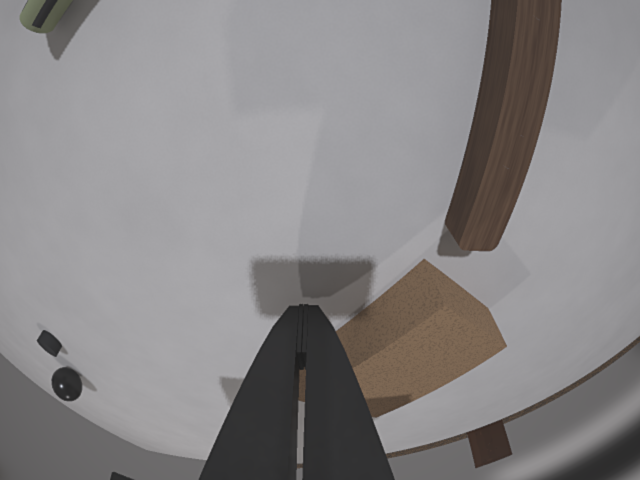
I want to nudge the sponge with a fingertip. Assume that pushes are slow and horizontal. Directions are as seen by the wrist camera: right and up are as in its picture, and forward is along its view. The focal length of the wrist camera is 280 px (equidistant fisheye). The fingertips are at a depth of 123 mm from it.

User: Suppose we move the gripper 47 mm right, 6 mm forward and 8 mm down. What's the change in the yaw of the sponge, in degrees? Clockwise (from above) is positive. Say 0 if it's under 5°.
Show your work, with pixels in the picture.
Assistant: The push goes from (305, 313) to (402, 324).
In the picture, it goes mostly right.
The center of mass is at (396, 358). Projected to the push's height, it's at (395, 350).
The push's line passes above the center of mass.
Pushing right, above the center of mass, turns it clockwise.
Answer: 28
